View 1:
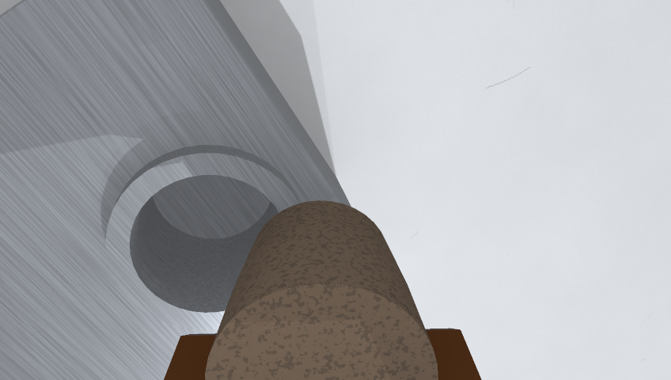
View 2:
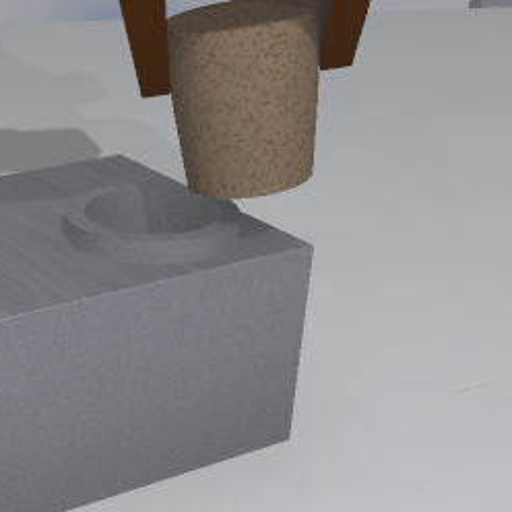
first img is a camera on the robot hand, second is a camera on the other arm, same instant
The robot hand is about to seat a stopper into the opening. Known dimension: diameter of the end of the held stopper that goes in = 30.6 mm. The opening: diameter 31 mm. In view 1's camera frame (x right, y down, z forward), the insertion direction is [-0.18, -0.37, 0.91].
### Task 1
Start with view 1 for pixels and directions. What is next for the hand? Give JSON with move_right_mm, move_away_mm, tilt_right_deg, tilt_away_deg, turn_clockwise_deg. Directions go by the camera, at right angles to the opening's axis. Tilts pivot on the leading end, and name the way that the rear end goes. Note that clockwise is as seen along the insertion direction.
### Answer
{"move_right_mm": -20.9, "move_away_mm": -3.3, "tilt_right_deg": 8, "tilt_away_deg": 2, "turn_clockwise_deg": 0}
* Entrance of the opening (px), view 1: (210, 247)
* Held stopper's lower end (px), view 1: (320, 265)
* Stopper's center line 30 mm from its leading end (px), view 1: (321, 364)
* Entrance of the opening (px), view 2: (152, 210)
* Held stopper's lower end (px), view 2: (249, 178)
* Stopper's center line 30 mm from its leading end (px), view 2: (240, 35)
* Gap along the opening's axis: 8.0 mm
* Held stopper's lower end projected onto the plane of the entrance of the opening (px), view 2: (246, 213)
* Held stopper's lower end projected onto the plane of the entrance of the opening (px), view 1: (314, 246)
